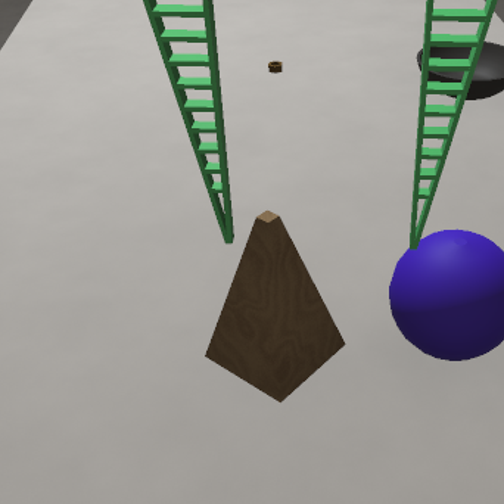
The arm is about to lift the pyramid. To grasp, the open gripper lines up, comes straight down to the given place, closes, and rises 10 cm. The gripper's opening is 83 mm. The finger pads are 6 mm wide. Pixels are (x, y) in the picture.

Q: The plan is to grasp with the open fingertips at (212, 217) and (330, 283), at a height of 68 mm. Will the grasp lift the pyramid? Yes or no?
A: Yes
